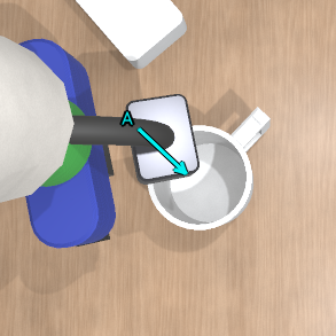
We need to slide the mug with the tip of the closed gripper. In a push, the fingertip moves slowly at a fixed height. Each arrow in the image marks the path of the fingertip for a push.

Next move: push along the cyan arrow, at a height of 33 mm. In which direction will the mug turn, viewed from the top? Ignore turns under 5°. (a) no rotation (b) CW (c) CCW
c
